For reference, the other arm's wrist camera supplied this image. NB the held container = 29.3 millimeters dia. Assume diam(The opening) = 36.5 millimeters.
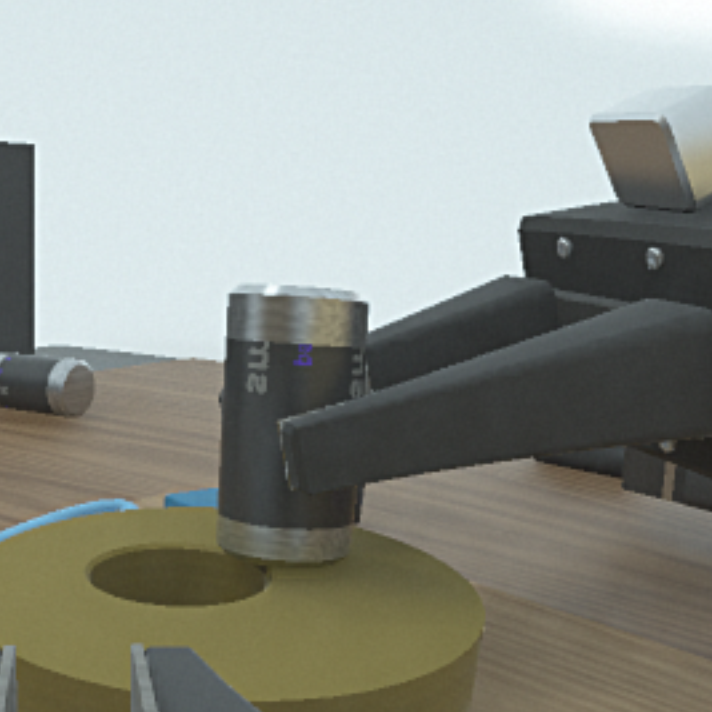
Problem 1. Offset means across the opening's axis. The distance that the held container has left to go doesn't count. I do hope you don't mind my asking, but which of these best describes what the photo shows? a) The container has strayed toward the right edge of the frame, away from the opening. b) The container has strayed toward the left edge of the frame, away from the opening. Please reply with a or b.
a
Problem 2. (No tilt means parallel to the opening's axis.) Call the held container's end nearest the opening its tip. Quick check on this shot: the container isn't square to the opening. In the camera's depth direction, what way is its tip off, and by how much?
Toward the camera, 5°
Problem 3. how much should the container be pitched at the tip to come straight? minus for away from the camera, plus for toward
-5°
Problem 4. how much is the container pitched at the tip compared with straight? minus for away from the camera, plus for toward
+5°
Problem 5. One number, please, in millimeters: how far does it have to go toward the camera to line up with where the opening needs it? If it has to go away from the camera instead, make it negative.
+11.7 mm
